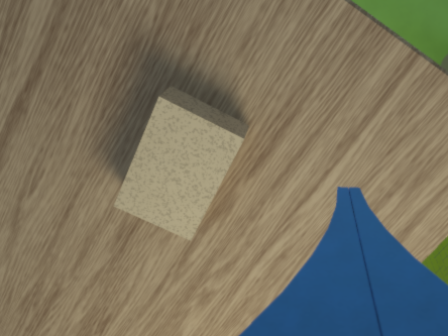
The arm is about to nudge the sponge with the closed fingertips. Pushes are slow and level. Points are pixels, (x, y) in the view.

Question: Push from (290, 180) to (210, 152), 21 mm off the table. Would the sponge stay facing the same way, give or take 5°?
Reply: No
